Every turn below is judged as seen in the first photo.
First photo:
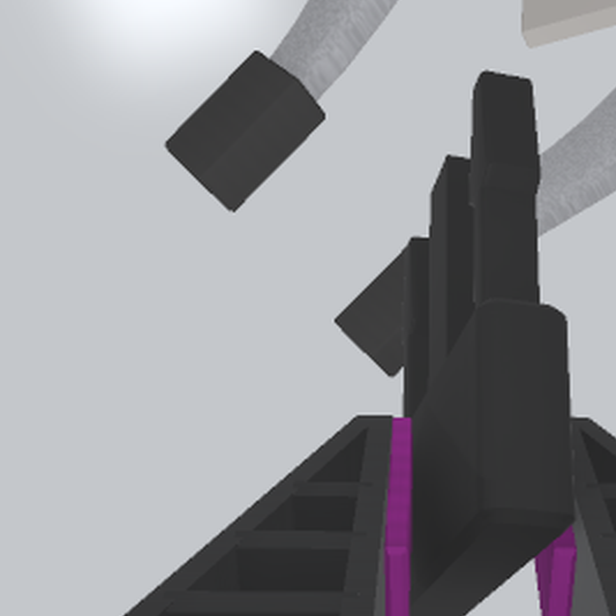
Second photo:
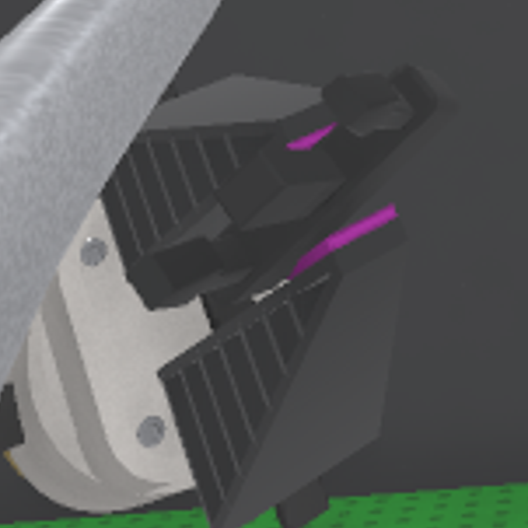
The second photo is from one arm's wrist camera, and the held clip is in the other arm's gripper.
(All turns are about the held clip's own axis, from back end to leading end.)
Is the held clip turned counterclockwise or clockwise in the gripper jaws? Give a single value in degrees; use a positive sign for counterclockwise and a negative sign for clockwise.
-14
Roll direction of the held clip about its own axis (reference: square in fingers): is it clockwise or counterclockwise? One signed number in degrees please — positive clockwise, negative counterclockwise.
+14
